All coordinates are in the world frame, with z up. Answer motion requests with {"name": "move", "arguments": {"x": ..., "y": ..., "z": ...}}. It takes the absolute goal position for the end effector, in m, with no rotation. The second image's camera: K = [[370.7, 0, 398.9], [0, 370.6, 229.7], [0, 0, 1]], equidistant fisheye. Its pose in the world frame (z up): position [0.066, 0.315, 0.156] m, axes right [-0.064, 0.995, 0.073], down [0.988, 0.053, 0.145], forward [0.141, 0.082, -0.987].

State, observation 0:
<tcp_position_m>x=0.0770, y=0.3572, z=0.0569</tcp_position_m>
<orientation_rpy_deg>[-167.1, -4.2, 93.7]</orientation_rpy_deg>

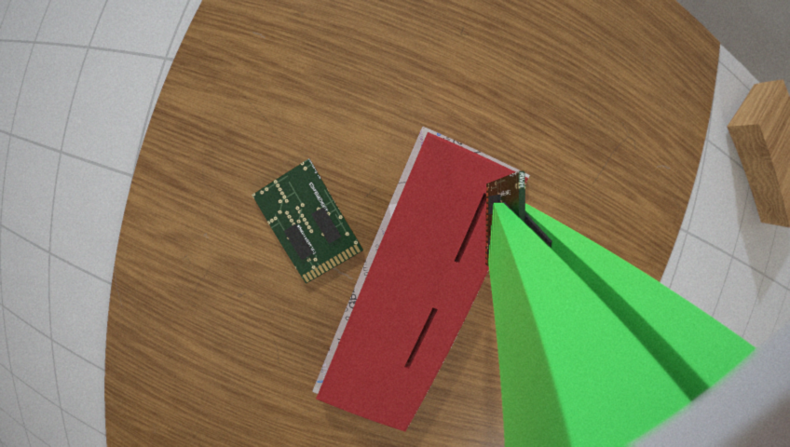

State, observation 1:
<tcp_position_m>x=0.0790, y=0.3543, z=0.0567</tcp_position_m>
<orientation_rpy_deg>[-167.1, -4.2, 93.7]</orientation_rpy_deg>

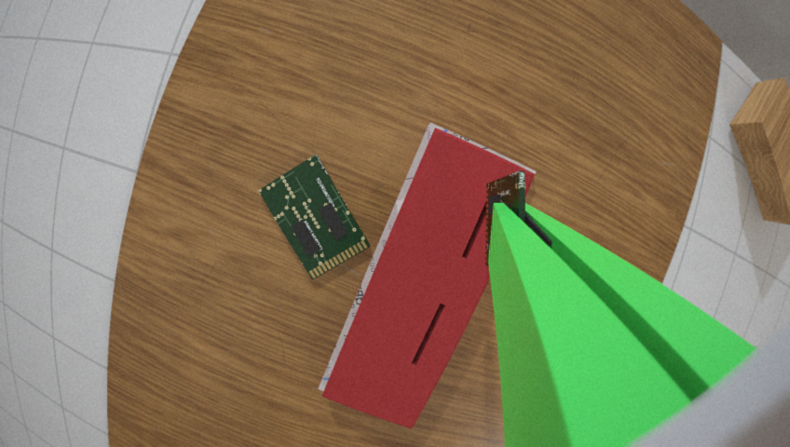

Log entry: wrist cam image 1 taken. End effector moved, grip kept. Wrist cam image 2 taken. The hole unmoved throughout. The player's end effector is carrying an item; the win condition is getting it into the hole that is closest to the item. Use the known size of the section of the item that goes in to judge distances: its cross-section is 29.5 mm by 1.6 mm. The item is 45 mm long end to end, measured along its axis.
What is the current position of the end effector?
x=0.0790, y=0.3543, z=0.0567

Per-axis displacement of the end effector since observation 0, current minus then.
x=0.0020, y=-0.0029, z=-0.0002

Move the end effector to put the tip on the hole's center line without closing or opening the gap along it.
{"name": "move", "arguments": {"x": 0.0802, "y": 0.3540, "z": 0.0567}}

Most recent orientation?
[-167.1, -4.2, 93.7]

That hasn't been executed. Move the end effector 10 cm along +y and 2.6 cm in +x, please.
{"name": "move", "arguments": {"x": 0.1050, "y": 0.4543, "z": 0.0567}}
